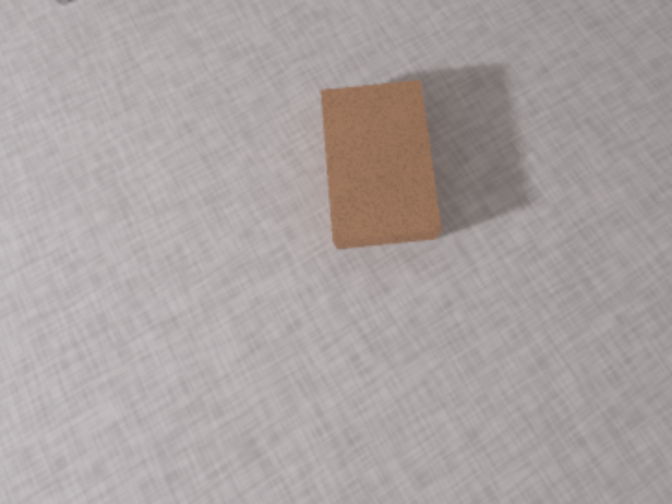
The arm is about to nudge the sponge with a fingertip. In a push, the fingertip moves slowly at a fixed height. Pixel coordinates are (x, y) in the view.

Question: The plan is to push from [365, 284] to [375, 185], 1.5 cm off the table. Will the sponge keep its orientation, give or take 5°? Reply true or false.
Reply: true
